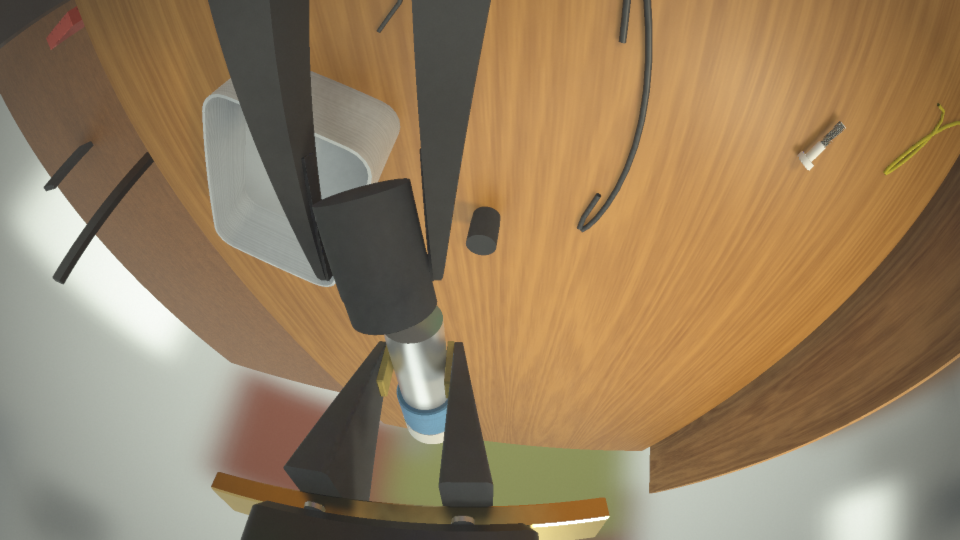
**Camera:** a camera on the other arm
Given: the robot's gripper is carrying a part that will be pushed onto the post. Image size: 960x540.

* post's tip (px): (411, 319)
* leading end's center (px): (394, 311)

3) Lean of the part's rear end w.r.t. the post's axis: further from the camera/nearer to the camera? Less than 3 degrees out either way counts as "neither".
further
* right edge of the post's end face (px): (442, 313)
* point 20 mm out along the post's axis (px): (402, 269)
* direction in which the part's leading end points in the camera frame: [0.17, 0.91, 0.38]

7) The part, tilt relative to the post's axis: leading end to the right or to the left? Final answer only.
right

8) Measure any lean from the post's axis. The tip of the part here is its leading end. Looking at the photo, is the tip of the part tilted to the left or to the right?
To the right.
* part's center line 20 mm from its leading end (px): (374, 244)
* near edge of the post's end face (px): (417, 342)

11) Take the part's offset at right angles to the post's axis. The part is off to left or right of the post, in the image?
Left

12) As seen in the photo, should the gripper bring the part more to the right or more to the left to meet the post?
It should bring it more to the right.

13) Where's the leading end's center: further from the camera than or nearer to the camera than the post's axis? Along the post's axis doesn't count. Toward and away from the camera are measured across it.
nearer

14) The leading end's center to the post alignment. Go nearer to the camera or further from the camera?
further
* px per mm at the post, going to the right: 3.2
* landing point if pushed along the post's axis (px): (400, 336)
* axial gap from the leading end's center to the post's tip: 10.8 mm
